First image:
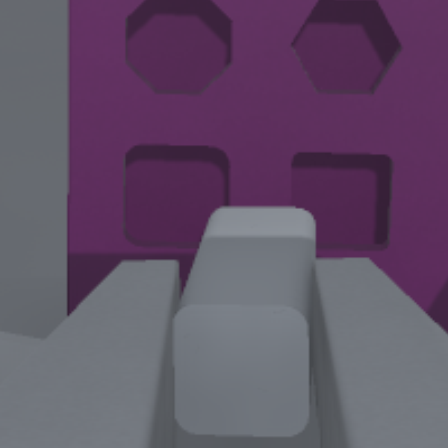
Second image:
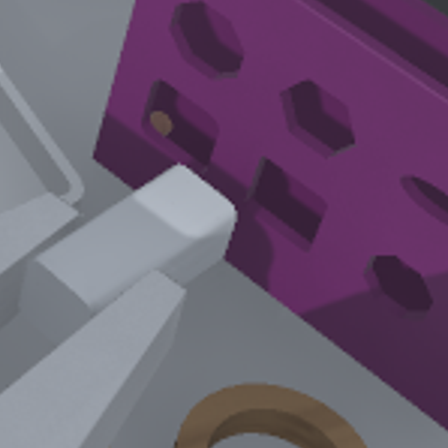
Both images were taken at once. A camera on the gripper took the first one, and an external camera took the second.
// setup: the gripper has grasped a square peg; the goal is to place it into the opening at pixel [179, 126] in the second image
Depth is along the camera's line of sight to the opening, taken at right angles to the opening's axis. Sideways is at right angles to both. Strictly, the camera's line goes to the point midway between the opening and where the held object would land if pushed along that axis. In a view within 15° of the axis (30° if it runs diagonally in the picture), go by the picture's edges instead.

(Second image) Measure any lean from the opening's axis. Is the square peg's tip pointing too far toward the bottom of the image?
Yes

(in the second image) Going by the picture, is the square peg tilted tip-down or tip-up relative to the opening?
tip-down

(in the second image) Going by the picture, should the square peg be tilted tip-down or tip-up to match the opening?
tip-up

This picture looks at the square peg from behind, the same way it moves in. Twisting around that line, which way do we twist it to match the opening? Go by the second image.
Clockwise.

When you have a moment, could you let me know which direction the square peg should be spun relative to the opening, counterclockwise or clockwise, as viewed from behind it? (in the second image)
Clockwise

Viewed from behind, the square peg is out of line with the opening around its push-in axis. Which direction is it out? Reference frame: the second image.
Counterclockwise

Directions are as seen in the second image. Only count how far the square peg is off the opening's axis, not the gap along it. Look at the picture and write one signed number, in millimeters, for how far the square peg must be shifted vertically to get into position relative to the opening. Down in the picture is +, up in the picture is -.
-14.3 mm

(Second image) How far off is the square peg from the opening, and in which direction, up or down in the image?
14.3 mm down
